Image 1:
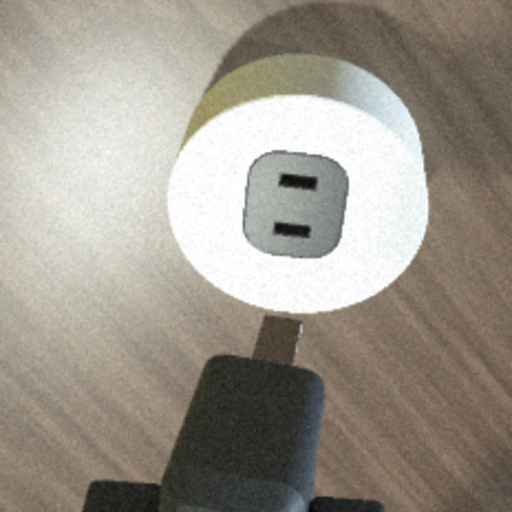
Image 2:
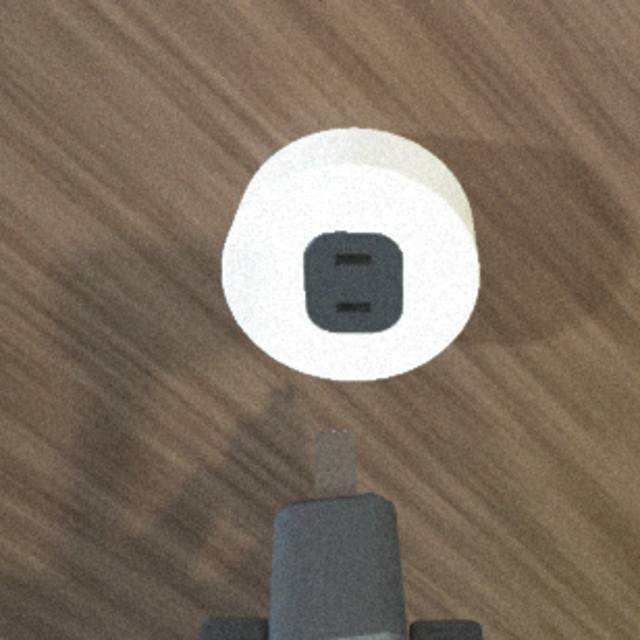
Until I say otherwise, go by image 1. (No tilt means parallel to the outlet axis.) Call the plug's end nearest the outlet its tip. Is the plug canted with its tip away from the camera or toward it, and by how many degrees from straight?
Tip away from the camera, 5°
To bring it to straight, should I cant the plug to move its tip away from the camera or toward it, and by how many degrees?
Tip toward the camera, 5°
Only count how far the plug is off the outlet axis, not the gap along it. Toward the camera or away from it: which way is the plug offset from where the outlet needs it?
Toward
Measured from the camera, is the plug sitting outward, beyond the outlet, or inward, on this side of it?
Inward
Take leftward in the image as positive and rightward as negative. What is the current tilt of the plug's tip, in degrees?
-6°
